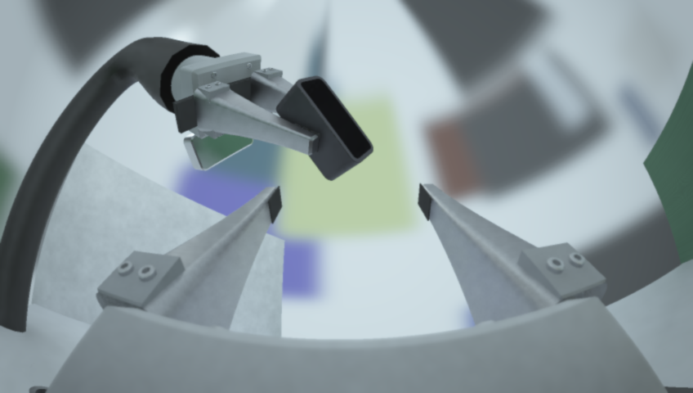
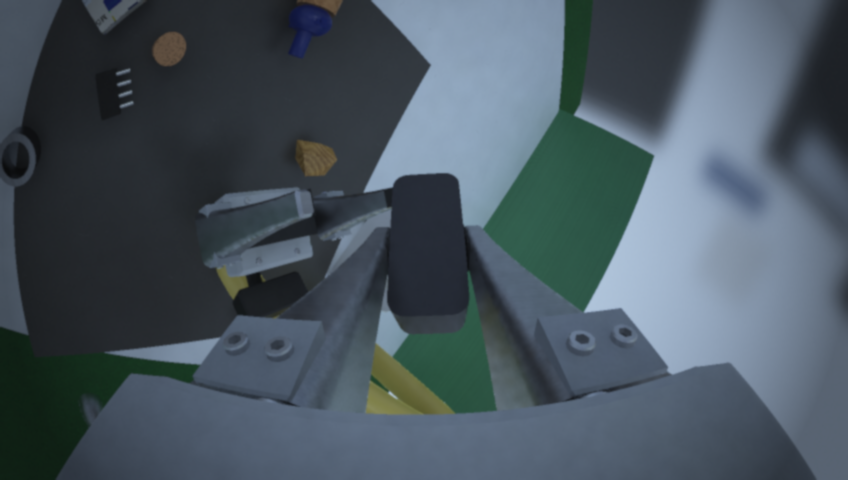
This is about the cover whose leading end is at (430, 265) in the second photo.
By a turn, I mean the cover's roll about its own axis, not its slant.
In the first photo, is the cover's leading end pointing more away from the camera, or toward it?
toward
